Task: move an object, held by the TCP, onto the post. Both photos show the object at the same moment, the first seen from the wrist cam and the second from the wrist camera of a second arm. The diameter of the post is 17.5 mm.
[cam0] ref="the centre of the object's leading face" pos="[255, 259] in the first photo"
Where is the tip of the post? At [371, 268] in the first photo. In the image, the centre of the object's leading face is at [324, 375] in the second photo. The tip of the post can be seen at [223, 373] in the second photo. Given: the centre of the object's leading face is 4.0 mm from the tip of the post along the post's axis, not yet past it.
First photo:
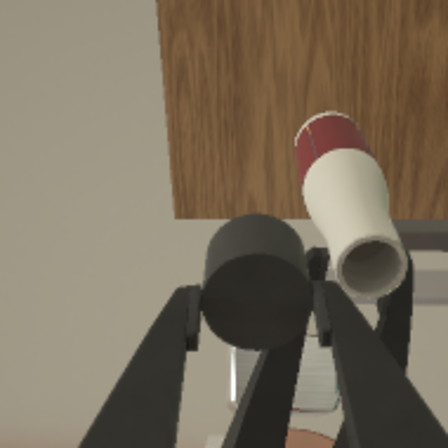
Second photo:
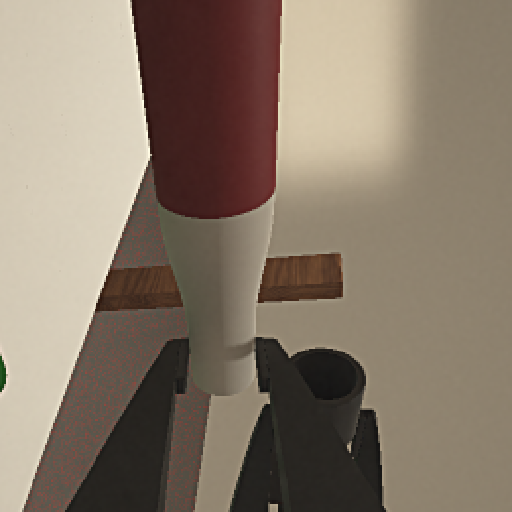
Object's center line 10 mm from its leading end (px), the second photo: [320, 398]
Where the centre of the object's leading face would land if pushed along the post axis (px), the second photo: [325, 364]
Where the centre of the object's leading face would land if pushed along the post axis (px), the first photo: [255, 252]
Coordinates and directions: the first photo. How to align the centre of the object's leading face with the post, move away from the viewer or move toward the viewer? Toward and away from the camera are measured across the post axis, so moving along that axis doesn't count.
Away
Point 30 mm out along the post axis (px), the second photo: [226, 440]
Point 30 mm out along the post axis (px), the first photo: [395, 334]
